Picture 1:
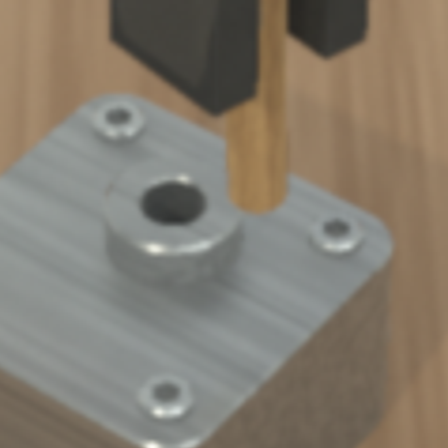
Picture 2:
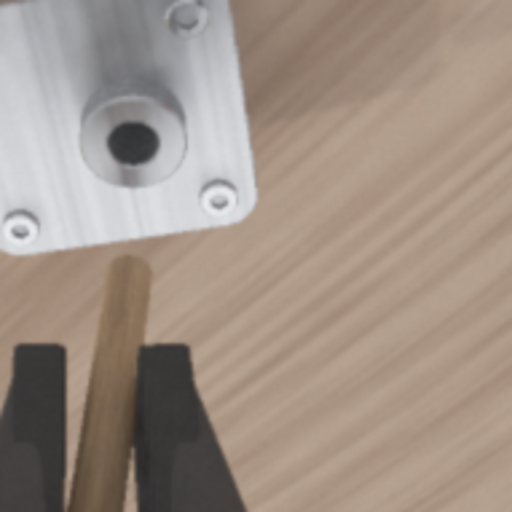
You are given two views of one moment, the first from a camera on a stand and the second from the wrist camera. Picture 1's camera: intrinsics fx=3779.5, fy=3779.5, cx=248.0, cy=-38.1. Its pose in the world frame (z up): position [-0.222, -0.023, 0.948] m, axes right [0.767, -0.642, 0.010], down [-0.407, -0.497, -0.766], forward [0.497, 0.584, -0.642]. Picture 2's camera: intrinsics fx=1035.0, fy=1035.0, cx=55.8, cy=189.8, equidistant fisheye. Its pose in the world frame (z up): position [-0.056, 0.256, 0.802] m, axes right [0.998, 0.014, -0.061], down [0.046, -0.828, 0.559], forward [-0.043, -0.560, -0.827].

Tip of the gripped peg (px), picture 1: [257, 190]
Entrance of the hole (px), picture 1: [173, 201]
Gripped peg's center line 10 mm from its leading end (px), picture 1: [256, 120]
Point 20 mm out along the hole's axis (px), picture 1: [173, 48]
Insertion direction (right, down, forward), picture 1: [-0.01, 0.77, 0.64]
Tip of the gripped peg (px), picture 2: [129, 272]
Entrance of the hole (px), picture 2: [133, 145]
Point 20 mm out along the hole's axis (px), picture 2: [133, 239]
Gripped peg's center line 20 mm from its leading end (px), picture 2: [113, 391]
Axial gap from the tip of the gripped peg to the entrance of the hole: 1.03 cm
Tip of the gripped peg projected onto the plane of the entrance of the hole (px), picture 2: [130, 224]
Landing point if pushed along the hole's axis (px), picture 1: [256, 268]

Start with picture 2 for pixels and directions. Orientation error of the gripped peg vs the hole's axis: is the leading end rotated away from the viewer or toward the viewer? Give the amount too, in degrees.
3° toward

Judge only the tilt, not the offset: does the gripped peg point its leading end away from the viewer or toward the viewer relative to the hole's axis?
Toward

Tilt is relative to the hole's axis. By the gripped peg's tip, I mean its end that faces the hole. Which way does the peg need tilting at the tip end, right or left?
Left

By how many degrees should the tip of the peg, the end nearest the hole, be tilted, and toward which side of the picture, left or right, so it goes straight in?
5° to the left

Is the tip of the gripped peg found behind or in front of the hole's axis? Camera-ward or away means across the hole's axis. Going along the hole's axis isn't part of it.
Behind

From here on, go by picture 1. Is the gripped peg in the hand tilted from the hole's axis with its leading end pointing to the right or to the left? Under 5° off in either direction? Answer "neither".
neither

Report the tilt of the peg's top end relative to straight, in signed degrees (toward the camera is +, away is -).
+6°
